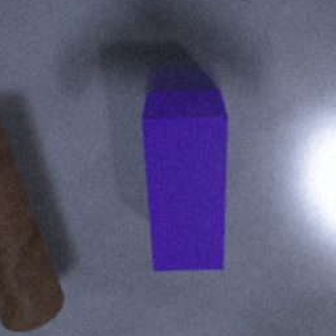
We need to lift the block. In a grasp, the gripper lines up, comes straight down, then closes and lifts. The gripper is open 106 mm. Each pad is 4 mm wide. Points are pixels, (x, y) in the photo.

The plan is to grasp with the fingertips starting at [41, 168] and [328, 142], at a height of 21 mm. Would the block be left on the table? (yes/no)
no
